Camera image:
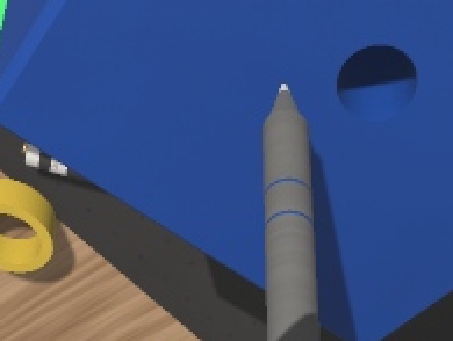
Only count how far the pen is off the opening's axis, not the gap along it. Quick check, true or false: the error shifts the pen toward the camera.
True

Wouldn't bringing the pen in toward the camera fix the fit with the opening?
No

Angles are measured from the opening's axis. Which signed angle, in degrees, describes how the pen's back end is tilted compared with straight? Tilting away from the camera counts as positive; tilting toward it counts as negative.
+2°

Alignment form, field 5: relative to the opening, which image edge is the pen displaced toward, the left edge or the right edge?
Left edge
